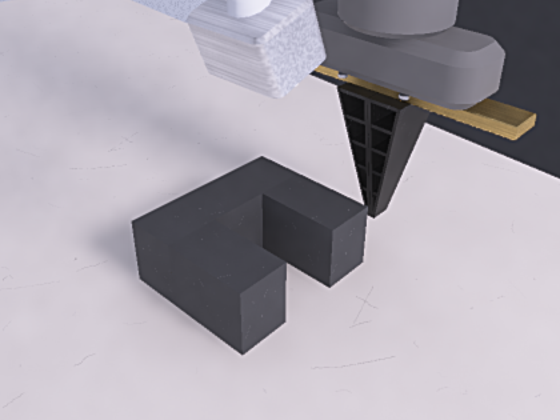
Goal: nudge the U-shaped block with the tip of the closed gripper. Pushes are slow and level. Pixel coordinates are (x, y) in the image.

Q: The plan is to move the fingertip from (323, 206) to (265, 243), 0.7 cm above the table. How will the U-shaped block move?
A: It slides along with almost no turn.
